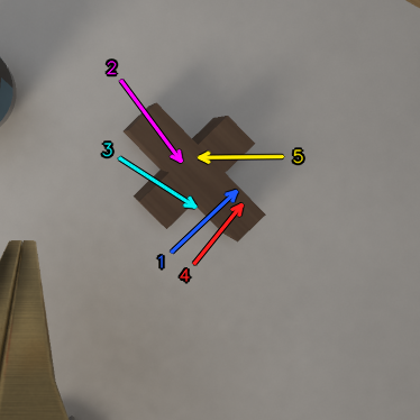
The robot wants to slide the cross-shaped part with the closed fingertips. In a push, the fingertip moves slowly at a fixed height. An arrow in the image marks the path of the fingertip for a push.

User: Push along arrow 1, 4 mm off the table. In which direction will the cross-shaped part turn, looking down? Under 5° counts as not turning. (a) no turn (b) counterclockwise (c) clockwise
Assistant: b
